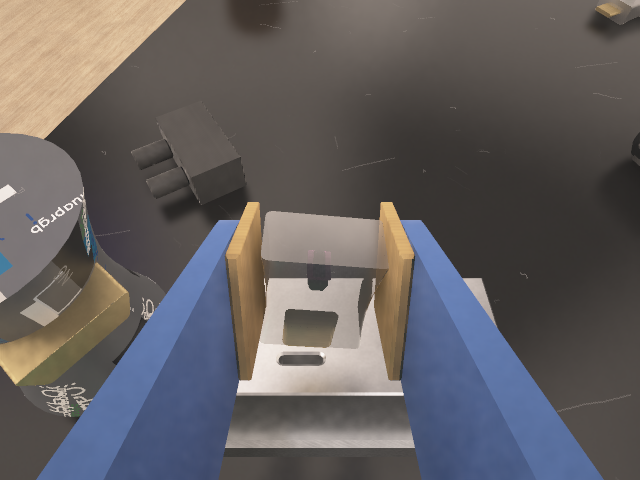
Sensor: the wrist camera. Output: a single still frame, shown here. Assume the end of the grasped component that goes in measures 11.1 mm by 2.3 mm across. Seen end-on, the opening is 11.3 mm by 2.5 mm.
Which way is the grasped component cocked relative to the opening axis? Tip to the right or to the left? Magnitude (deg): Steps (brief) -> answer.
Tip at [306, 342]
30 mm back along its center line: [322, 257]
If it were straight, that would be at [302, 258]
The difference has a component of 20.6 px to the right
At about 5.76 px/mm, that's 20.6 / 5.76 = 3.6 mm
Its back end leans asin(3.6 / 30) = 7° that way, so its tip points to the left
Final answer: 7 deg left
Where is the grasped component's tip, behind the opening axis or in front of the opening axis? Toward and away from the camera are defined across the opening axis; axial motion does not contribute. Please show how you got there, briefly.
Tip at [306, 342], opening at [301, 358]
Gap along the axis ≈ 12.1 mm
Pushed straight in, it lands at [307, 366]
Its miss has a component of 8.2 px toward the viewer
Scale that way ≈ 3.76 px/mm
Offset = 8.2 / 3.76 = 2.2 mm
Final answer: In front
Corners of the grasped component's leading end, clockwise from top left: [284, 336], [329, 339], [329, 348], [283, 345]
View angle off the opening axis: 26 deg
